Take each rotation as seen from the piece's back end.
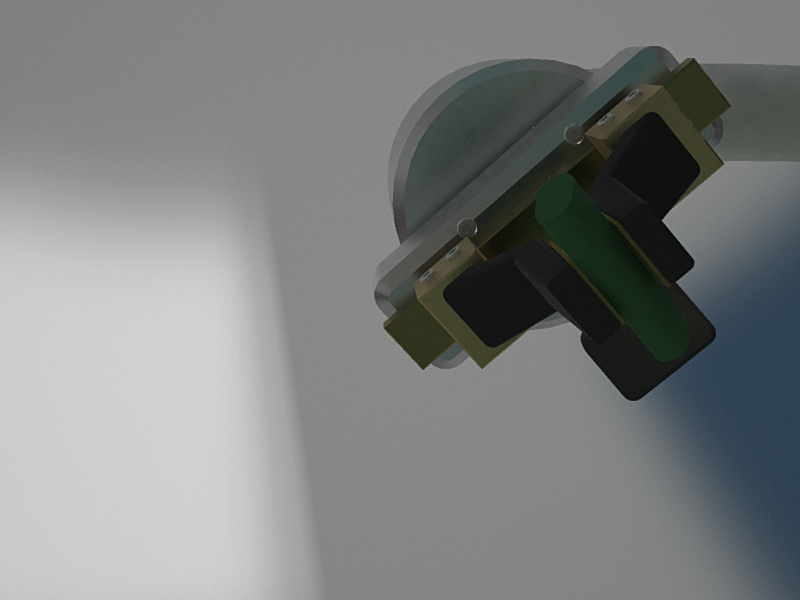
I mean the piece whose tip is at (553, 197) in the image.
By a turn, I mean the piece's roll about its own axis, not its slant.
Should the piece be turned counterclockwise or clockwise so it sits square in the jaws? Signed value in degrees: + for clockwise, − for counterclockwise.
30

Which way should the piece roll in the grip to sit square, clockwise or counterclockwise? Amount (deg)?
clockwise, 30 degrees
